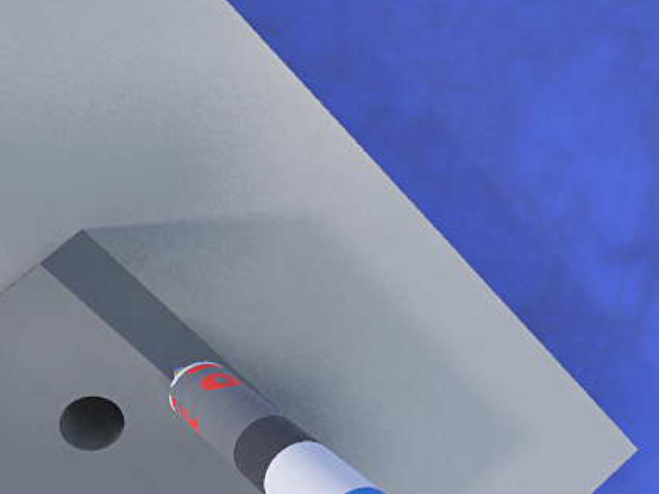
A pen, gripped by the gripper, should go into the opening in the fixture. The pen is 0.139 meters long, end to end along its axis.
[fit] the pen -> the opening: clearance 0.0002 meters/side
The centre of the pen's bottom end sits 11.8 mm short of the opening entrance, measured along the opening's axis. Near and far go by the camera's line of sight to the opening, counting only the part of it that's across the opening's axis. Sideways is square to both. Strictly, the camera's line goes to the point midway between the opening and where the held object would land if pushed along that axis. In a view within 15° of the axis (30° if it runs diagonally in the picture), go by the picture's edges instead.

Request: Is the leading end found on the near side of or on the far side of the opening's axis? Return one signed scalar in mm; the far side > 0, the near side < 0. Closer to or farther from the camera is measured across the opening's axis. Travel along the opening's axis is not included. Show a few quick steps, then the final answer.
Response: Leading end at (177, 370), opening at (92, 423)
Gap along the axis ≈ 11.8 mm
Pushed straight in, it lands at (184, 350)
Its miss has a component of 97.6 px to the near side
Scale that way ≈ 6.07 px/mm
Offset = 97.6 / 6.07 = 16.1 mm
Final answer: -16.1
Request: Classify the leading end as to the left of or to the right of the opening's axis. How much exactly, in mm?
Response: right, 8.1 mm
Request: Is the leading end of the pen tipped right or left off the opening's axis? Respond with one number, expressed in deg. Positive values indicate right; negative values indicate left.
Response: -21
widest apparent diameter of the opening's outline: 65 px
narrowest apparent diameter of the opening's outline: 54 px
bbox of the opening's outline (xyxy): [59, 396, 124, 450]
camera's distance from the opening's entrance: 19.8 cm
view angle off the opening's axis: 20°
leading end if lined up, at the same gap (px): (78, 448)
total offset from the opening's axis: 18.0 mm
